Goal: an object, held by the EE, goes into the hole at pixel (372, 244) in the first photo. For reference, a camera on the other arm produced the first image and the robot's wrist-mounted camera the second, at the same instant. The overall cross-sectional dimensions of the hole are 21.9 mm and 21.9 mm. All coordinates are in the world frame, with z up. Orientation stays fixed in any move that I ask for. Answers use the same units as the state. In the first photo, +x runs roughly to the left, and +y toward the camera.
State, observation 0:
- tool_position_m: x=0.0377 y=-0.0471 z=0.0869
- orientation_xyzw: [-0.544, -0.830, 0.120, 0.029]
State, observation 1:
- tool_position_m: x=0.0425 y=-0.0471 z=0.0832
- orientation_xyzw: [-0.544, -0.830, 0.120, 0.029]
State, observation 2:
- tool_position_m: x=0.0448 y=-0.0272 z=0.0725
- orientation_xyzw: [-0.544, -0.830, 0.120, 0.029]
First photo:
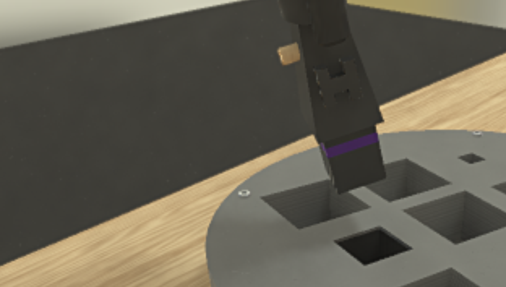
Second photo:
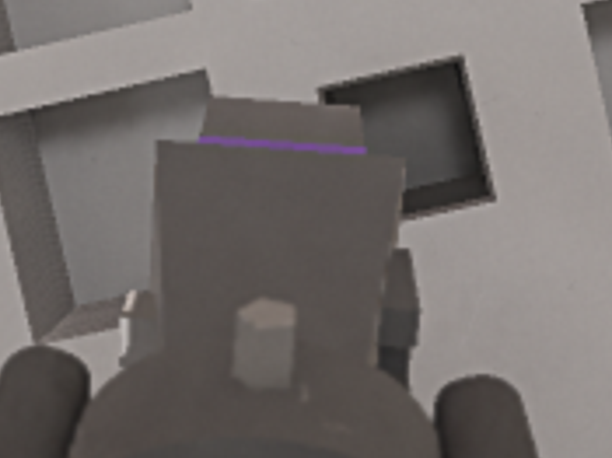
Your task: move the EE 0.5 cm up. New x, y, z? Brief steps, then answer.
Now at x=0.0448 y=-0.0272 z=0.0725
Move by x=0.0000 y=0.0000 z=0.0050
x: 0.0448 + 0.0000 = 0.0448
y: -0.0272 + 0.0000 = -0.0272
z: 0.0725 + 0.0050 = 0.0775
Answer: x=0.0448 y=-0.0272 z=0.0775
